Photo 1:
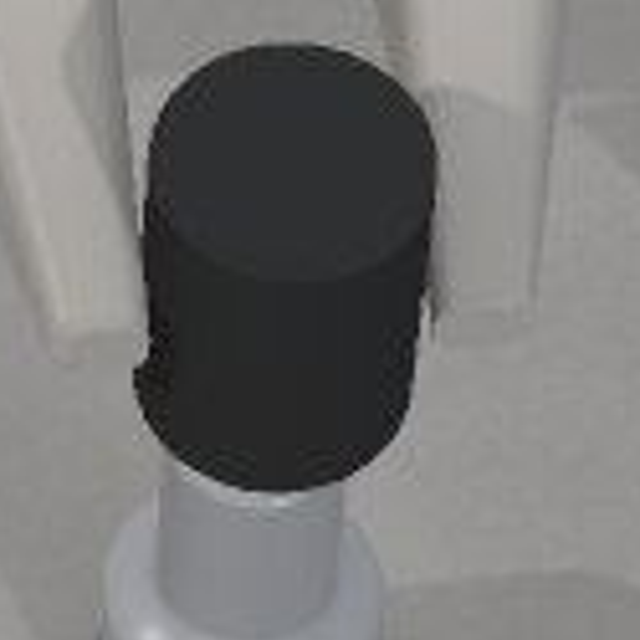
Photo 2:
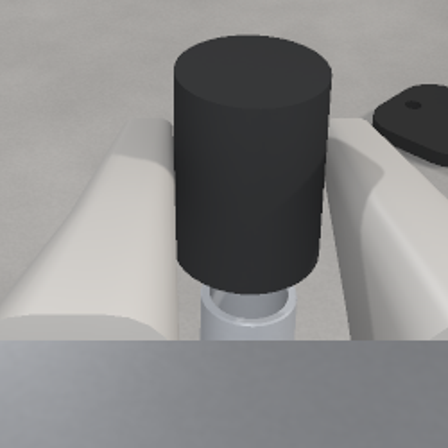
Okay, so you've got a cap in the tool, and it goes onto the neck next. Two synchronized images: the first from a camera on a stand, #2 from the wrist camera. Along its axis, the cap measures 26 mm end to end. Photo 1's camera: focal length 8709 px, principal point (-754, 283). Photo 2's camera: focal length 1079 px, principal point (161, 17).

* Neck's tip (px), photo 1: (258, 427)
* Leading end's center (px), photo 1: (272, 377)
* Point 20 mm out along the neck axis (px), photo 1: (273, 263)
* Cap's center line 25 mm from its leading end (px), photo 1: (292, 167)
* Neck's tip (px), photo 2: (248, 292)
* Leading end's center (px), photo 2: (245, 248)
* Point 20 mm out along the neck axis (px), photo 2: (254, 161)
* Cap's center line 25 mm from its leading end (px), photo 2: (252, 74)
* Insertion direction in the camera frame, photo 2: [0.00, 0.90, 0.43]
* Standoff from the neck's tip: 6.7 mm
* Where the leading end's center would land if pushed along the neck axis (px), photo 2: (244, 290)
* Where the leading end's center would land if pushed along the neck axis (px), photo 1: (267, 430)
